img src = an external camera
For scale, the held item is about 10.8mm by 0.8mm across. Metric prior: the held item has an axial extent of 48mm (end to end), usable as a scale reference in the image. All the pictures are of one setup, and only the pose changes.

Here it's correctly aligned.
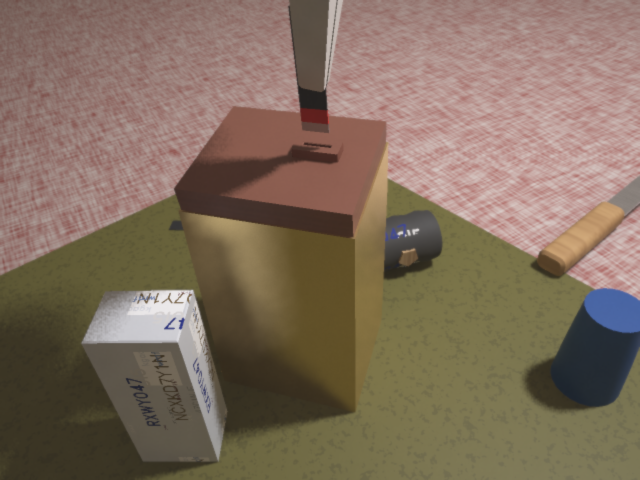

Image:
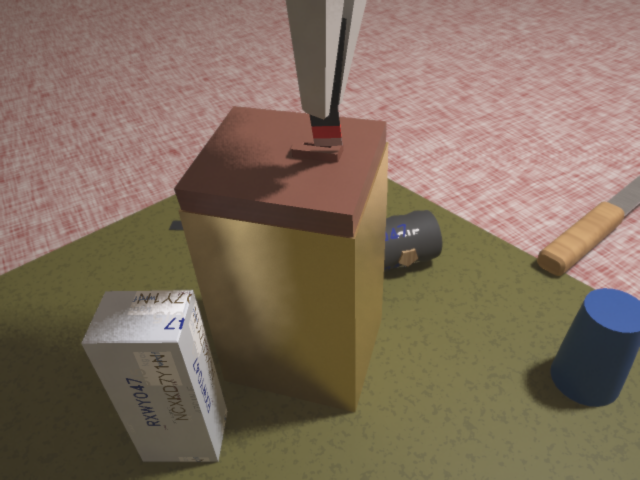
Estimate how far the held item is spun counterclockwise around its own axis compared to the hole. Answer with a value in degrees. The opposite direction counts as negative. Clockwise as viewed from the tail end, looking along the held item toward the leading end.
10.7
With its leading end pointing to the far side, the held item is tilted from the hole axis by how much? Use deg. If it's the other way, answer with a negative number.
8.1
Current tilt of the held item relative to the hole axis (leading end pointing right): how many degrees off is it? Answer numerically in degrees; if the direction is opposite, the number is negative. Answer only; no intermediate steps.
2.8
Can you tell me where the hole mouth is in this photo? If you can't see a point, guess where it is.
[317, 144]

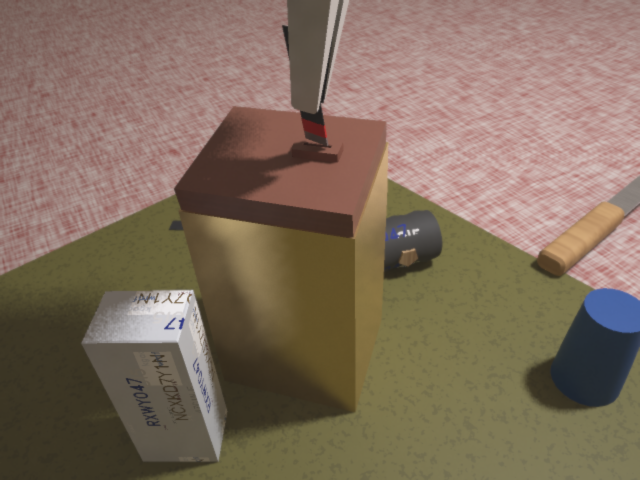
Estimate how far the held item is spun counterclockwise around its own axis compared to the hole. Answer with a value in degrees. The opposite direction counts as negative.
-19.9
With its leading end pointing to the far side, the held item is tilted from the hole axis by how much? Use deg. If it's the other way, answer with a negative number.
4.3
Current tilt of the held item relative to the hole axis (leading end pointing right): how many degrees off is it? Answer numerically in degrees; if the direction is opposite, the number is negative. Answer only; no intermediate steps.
4.3
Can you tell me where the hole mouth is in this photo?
[317, 144]

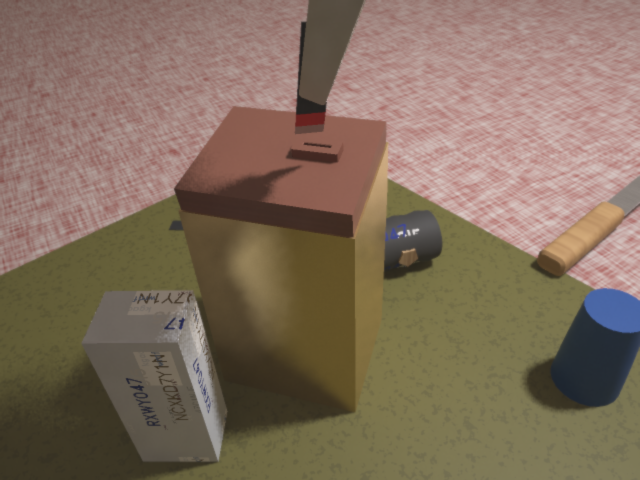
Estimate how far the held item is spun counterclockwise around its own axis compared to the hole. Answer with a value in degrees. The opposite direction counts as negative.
28.0
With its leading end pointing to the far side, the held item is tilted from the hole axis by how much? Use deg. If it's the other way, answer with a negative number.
13.6
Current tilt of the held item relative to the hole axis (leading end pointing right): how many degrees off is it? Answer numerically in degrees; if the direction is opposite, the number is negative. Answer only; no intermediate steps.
-7.8
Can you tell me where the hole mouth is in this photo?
[317, 144]

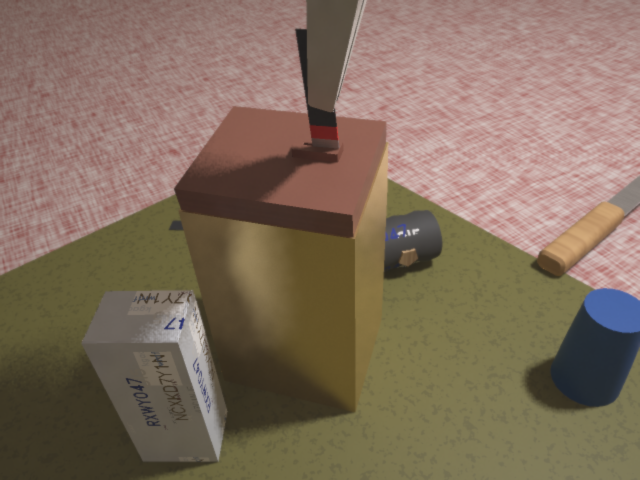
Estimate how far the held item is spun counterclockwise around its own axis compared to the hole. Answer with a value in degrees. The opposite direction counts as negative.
0.0
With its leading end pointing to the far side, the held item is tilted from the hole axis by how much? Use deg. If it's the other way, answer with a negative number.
1.3
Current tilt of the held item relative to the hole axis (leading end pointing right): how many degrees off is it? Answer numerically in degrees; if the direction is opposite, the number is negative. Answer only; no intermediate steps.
2.2
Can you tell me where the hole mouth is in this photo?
[317, 144]

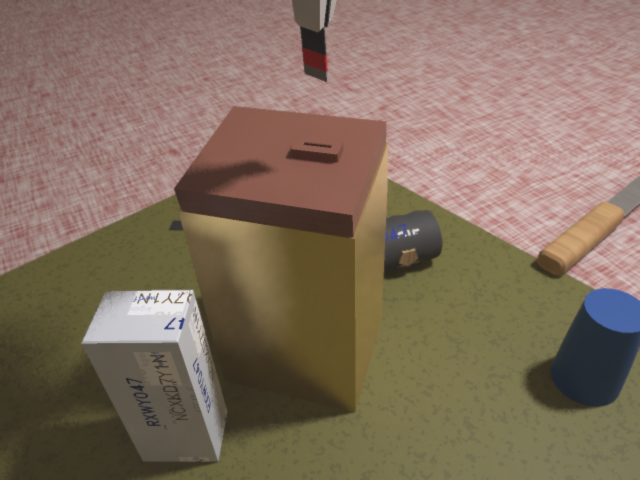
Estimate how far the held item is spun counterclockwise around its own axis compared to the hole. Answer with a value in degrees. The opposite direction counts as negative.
-24.9
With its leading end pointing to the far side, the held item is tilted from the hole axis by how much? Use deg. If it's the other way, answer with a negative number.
0.0
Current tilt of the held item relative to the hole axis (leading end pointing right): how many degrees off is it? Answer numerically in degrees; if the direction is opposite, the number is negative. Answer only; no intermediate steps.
0.0
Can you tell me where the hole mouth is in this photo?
[317, 144]

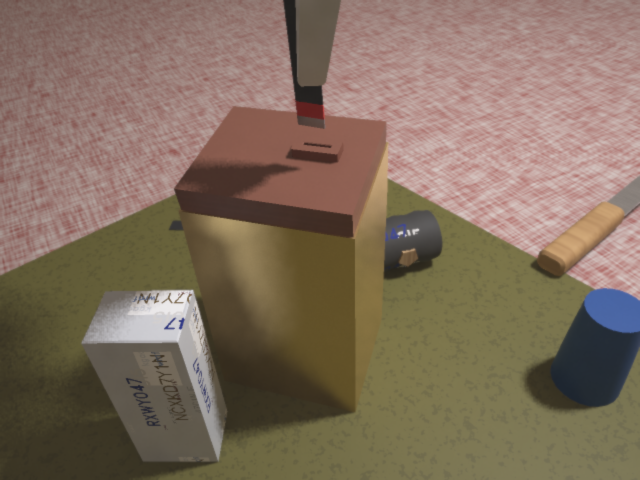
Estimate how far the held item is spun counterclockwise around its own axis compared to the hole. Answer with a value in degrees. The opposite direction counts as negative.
-5.4
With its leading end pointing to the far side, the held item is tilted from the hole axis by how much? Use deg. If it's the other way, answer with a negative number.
0.0
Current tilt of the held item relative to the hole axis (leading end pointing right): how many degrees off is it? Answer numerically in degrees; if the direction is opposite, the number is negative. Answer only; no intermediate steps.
0.0
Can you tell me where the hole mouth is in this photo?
[317, 144]

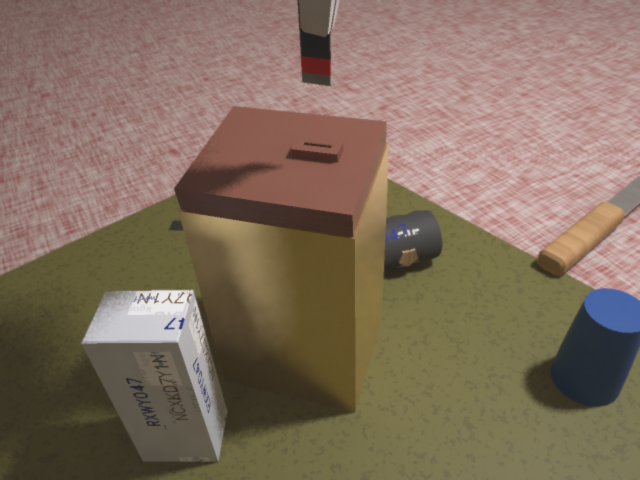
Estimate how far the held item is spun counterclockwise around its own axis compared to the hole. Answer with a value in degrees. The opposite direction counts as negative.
-1.6
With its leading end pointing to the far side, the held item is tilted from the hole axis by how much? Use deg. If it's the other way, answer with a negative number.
-0.4
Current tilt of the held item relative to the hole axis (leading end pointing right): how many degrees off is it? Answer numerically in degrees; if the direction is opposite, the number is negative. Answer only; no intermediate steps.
-2.5
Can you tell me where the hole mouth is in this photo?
[317, 144]
